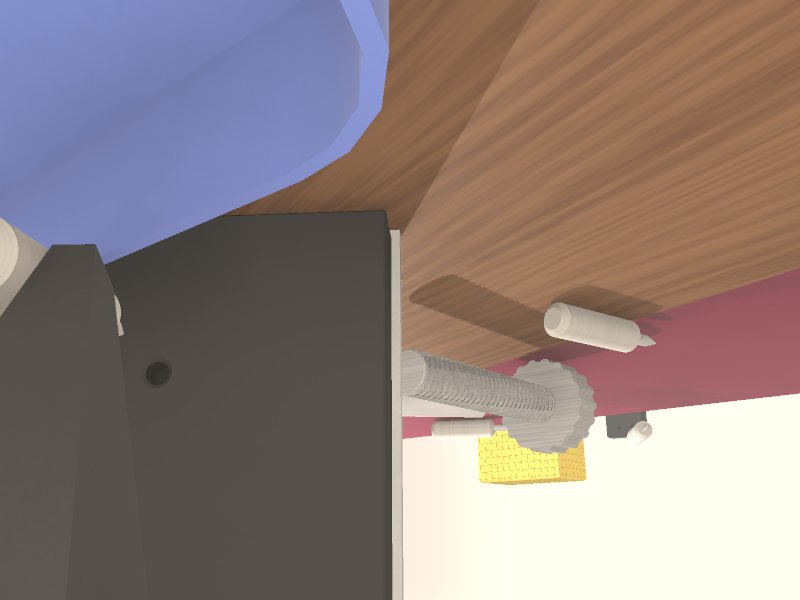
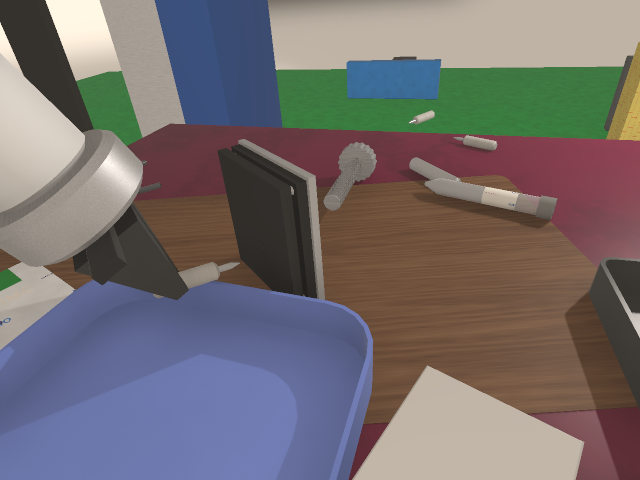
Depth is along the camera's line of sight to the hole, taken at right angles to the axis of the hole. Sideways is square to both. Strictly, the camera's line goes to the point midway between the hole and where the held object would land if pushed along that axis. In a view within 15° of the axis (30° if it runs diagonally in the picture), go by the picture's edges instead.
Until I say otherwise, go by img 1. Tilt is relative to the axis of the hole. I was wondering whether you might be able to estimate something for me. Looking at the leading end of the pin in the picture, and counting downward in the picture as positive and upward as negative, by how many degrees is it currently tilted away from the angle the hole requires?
-2°

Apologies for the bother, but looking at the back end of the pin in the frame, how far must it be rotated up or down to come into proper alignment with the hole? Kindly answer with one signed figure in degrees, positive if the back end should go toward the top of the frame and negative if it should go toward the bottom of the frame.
+2°

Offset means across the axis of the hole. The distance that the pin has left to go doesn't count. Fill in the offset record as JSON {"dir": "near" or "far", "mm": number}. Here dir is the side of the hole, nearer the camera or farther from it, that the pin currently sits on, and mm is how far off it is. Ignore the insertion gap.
{"dir": "far", "mm": 1.9}

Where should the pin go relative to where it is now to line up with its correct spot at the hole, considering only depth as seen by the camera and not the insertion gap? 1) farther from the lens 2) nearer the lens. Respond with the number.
2

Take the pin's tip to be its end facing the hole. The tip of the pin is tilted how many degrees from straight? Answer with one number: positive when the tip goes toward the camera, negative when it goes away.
-6°

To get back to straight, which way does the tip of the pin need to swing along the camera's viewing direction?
Toward the camera

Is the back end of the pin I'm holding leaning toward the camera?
Yes.

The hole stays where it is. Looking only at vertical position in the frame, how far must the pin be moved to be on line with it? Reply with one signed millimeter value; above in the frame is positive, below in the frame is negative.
-3.2 mm

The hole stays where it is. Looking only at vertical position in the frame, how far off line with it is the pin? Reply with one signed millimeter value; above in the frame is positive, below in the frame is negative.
+3.2 mm

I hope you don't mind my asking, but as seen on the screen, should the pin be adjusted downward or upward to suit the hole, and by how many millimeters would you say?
Downward, 3.2 mm
